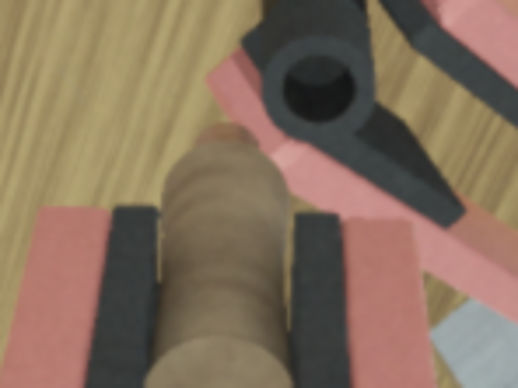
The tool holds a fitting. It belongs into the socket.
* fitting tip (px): [227, 152]
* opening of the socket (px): [318, 90]
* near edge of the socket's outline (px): [319, 56]
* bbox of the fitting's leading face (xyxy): [192, 120, 261, 184]
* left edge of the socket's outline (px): [282, 91]
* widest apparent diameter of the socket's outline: 72 px
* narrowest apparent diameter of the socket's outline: 67 px
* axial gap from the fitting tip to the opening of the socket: 10 mm
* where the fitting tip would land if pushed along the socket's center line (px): [230, 89]
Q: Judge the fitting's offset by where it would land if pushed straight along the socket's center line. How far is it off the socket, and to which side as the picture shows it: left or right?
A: 6 mm to the left
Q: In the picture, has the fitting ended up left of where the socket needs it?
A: Yes
